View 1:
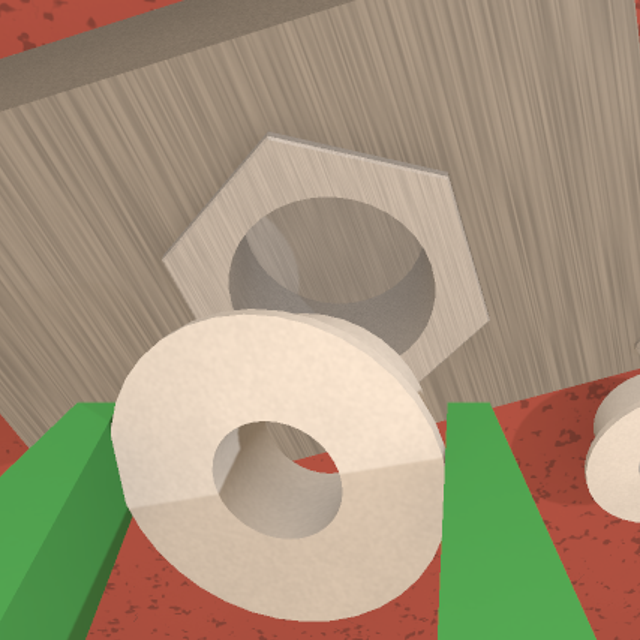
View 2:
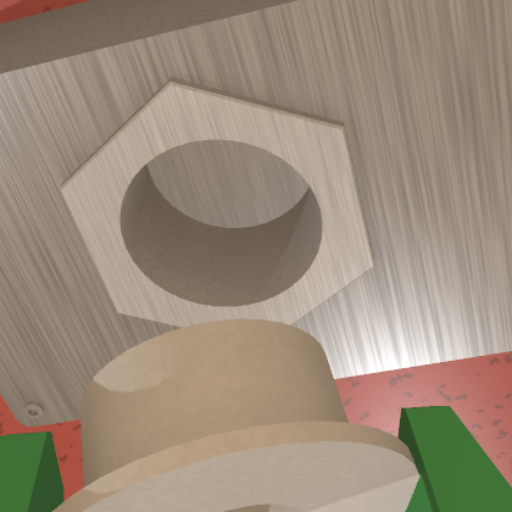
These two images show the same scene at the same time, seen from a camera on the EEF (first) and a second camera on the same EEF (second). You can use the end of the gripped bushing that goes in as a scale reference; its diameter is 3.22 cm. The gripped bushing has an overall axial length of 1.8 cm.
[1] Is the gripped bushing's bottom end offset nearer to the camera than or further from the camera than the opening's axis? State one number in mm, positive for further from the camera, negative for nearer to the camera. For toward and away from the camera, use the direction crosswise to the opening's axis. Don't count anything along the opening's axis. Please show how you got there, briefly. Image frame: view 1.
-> View 1: leading end at (320, 421), opening at (333, 293)
View 2: leading end at (207, 392), opening at (220, 229)
Let g be the gap along the axis, d the offset away from view 1's camera, and s the offset to the right in view 1
s ≈ -1.3 mm
In view 1 it looks 18.1 mm out along the axis: 0.52 g + 0.86 d + 0.01 s = 18.1
In view 2 it looks 21.1 mm out along the axis: 0.58 g - 0.81 d + 0.01 s = 21.1
Solving: g = 35.7 mm, d = -0.5 mm
So: -0.5
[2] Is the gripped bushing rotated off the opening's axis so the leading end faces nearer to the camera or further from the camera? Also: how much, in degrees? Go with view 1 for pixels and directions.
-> further, 12 deg
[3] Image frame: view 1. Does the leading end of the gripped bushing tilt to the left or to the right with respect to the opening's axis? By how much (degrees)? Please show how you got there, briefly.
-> Leading end at (320, 421)
10 mm back along its center line: (297, 454)
If it were straight, that would be at (318, 469)
The difference has a component of 21.9 px to the left
At about 7.66 px/mm, that's 21.9 / 7.66 = 2.9 mm
Its back end leans asin(2.9 / 10) = 17° that way, so its leading end points to the right
So: right, 17 deg
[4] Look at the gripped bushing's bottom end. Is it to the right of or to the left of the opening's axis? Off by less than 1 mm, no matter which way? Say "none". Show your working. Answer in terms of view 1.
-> Leading end at (320, 421), opening at (333, 293)
Gap along the axis ≈ 35.7 mm
Pushed straight in, it lands at (326, 291)
Its miss has a component of 7.6 px to the left
Scale that way ≈ 5.84 px/mm
Offset = 7.6 / 5.84 = 1.3 mm
So: left
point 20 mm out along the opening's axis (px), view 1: (331, 359)
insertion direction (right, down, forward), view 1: [-0.11, -0.66, 0.74]
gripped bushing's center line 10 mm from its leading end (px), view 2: (222, 469)
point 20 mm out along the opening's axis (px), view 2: (209, 307)
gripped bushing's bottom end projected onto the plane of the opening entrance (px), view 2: (228, 231)
